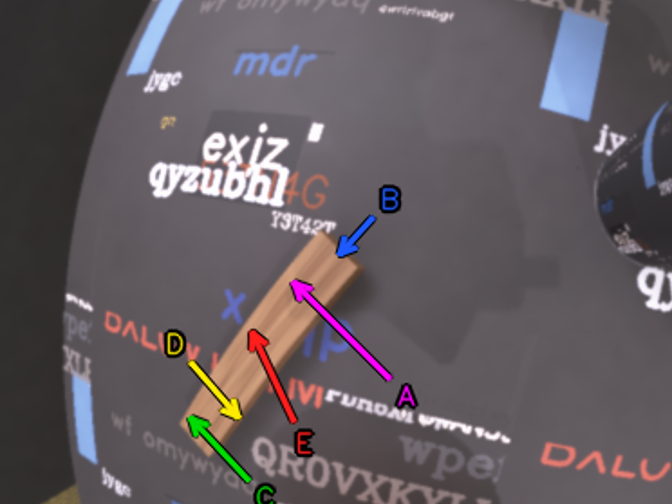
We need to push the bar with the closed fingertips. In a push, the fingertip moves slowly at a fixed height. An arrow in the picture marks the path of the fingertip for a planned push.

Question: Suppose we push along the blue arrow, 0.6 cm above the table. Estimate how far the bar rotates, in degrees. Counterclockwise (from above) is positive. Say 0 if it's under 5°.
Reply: 0
